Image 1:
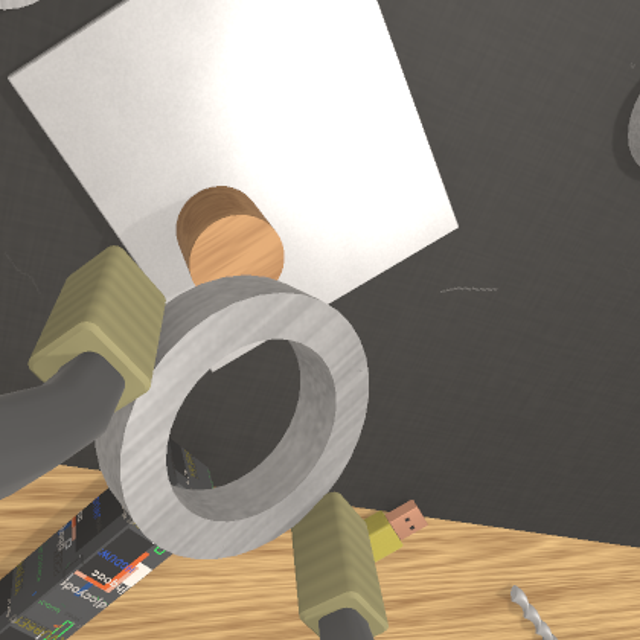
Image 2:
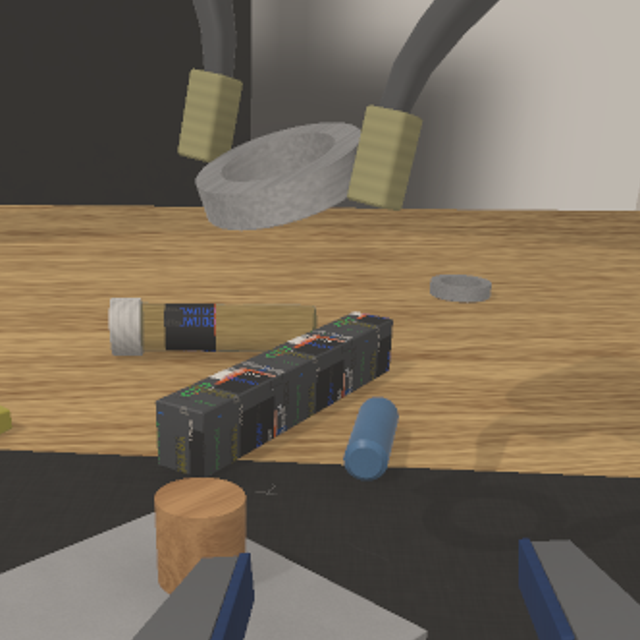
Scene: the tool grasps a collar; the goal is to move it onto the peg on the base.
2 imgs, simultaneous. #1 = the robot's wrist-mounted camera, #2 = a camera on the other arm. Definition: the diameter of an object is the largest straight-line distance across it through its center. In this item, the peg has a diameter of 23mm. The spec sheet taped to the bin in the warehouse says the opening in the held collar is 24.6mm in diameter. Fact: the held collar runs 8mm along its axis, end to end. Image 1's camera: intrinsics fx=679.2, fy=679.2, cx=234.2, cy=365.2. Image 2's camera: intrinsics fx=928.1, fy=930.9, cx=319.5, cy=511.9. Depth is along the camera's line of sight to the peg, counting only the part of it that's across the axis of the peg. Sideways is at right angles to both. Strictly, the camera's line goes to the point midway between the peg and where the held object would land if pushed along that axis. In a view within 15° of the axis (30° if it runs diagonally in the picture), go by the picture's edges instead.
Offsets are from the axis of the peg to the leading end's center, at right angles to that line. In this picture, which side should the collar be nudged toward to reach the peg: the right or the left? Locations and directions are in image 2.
It should be nudged toward the left.

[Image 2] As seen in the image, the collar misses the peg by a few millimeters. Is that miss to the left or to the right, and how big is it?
To the right, 20.1 mm

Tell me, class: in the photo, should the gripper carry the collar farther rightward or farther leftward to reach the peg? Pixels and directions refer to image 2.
It should carry it farther leftward.

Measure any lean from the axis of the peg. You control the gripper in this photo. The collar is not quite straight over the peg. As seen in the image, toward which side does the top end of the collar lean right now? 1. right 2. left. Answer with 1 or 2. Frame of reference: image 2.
2

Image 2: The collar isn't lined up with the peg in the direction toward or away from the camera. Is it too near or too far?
Too near

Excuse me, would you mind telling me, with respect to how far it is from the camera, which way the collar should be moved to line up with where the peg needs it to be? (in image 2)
Farther from the camera

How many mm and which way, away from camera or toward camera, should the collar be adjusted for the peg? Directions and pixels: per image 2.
6.2 mm away from the camera.

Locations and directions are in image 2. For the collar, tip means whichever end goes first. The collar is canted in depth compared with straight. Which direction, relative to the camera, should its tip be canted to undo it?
Toward the camera

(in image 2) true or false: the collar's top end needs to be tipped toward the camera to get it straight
false

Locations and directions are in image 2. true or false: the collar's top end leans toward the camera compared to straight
true
